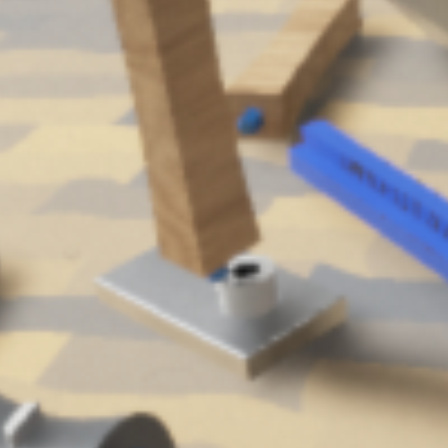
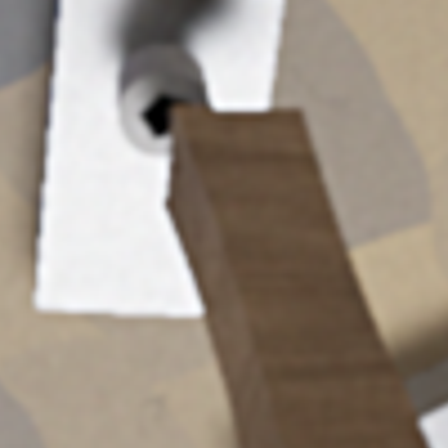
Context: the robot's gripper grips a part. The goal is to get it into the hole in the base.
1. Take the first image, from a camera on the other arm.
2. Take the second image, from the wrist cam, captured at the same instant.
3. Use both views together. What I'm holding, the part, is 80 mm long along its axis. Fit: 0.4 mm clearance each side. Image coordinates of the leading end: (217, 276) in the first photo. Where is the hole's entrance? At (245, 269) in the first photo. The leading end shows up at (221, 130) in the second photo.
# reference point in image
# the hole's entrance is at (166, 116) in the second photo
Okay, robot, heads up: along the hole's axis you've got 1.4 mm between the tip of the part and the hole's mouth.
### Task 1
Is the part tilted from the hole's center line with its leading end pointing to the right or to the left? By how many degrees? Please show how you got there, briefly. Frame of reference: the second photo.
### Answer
Leading end at (221, 130)
50 mm back along its center line: (320, 419)
If it were straight, that would be at (284, 419)
The difference has a component of 35.3 px to the right
At about 11.64 px/mm, that's 35.3 / 11.64 = 3.0 mm
Its rear end leans asin(3.0 / 50) = 3° that way, so its leading end points to the left
Answer: left, 3°

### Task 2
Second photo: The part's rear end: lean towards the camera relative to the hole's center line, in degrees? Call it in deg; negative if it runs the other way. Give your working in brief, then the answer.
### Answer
If it were straight, the part would be seen about 31° from end-on
It's seen about 32° from end-on
Its rear end leans 32 - 31 = 1° further from the camera, so its leading end points nearer to the camera
Answer: -1

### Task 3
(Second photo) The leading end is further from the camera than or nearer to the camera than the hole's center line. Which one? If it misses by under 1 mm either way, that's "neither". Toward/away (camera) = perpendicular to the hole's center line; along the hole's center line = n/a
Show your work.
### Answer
The second photo: leading end at (221, 130), hole at (166, 116)
The first photo: leading end at (217, 276), hole at (245, 269)
Let g be the gap along the axis, d the offset away from the second photo's camera, and s the offset to the right in the second photo
s ≈ 5.8 mm
In the second photo it looks 2.5 mm out along the axis: 0.5 g + 0.87 d - 0.03 s = 2.5
In the first photo it looks -0.5 mm out along the axis: 0.86 g + 0.3 d - 0.41 s = -0.5
Solving: g = 1.4 mm, d = 2.3 mm
Answer: further
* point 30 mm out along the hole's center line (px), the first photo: (225, 124)
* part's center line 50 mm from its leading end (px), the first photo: (165, 30)
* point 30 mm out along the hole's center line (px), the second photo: (191, 268)
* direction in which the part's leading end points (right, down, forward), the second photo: [-0.05, -0.45, 0.89]
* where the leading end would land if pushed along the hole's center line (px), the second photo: (220, 123)
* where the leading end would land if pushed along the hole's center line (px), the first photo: (218, 283)

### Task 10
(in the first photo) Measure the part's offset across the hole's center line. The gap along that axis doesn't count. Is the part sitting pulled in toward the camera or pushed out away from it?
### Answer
Pulled in toward the camera, 3.3 mm.

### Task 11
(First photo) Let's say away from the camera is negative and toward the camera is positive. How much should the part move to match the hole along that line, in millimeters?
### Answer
-3.3 mm

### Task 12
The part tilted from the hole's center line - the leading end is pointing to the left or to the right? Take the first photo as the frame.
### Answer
right

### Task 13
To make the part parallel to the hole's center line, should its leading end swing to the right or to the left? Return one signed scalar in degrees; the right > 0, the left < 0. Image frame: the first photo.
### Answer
-3

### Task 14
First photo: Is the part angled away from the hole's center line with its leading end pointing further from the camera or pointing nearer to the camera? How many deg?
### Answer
further, 2°
